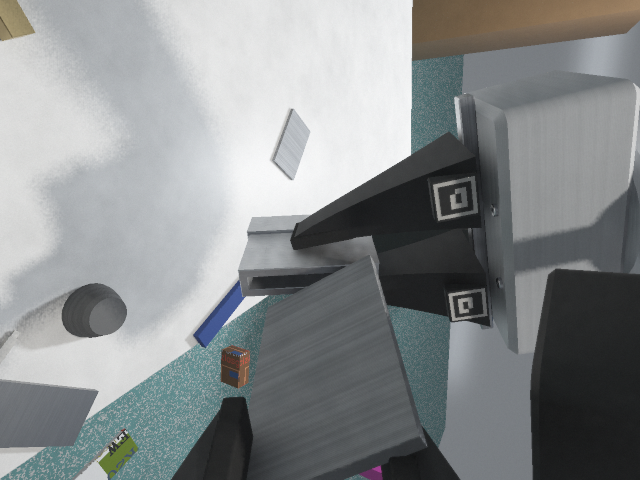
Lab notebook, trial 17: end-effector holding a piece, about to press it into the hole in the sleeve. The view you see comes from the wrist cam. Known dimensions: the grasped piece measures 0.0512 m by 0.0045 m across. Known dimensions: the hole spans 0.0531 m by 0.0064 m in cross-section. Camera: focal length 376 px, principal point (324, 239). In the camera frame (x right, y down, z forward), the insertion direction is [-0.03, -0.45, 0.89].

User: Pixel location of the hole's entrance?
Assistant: (309, 280)

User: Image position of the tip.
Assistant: (319, 285)

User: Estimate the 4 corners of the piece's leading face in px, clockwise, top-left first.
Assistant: (267, 307), (369, 254), (374, 262), (273, 314)

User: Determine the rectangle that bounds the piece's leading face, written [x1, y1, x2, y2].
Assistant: [267, 254, 374, 314]

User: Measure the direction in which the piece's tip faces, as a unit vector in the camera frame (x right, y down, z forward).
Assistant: [-0.02, -0.44, 0.90]

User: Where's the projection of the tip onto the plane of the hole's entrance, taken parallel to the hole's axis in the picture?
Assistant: (319, 283)

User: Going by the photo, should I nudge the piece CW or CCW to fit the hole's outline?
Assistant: Nudge it 28° CW.

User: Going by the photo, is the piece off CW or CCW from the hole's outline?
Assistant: It's off 28° CCW.

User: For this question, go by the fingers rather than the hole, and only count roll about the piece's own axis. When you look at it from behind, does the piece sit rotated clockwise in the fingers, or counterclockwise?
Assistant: counterclockwise

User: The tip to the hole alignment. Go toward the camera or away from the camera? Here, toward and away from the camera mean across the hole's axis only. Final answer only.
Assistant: toward
